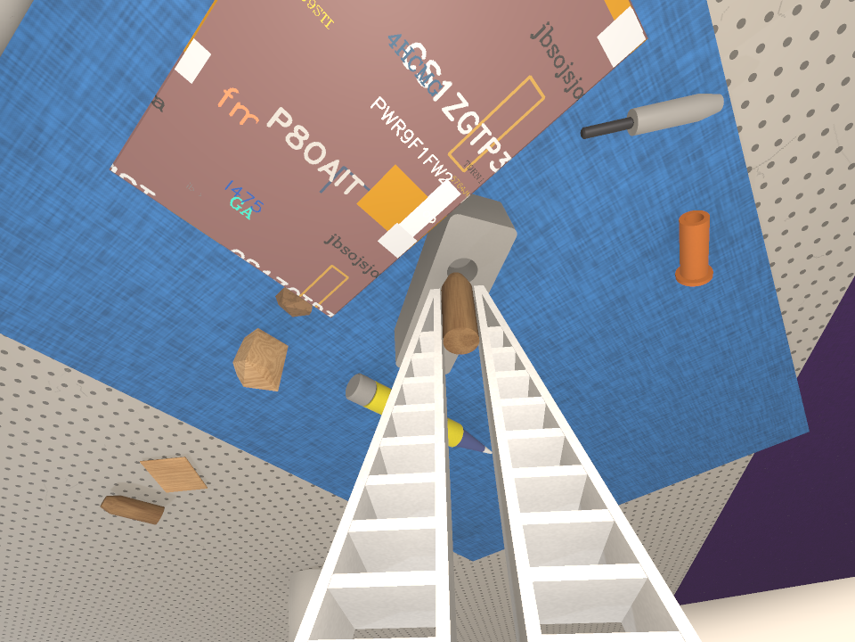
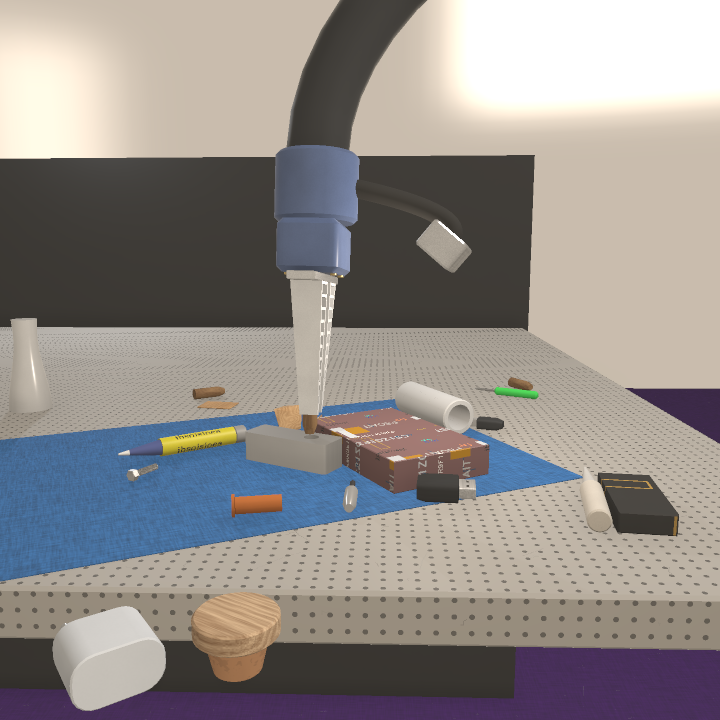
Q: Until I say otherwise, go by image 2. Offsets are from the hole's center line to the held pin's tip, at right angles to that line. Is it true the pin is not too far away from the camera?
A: No
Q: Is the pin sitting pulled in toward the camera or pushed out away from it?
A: Pushed out away from the camera, 3.4 mm.
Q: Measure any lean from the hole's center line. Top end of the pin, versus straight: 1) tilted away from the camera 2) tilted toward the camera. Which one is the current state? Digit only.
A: 1
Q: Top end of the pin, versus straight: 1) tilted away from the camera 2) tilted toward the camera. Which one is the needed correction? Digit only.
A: 2
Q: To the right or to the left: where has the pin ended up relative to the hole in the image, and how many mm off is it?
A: To the left, 1.4 mm
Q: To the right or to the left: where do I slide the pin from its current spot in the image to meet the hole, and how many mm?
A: To the right, 1.4 mm
